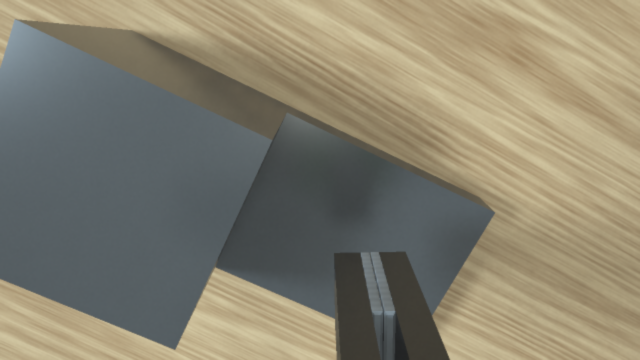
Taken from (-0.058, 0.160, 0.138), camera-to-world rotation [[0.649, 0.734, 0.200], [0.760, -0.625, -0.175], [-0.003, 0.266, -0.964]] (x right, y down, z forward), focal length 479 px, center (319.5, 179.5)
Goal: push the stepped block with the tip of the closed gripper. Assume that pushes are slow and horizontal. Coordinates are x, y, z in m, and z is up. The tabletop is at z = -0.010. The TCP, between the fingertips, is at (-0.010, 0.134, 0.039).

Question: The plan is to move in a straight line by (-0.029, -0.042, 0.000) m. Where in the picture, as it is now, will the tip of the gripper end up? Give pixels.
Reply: (150, 307)

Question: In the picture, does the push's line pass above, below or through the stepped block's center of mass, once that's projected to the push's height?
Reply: Below it

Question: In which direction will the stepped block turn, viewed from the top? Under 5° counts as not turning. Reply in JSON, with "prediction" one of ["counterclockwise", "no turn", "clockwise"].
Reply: {"prediction": "clockwise"}

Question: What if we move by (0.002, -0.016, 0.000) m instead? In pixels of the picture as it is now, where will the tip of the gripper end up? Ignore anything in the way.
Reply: (321, 333)

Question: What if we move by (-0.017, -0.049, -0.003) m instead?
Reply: (171, 352)

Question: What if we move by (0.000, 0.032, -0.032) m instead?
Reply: (445, 167)

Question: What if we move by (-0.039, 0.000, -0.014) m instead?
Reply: (263, 150)

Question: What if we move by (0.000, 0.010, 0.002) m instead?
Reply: (406, 265)

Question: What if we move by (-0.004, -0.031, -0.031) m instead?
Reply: (271, 288)
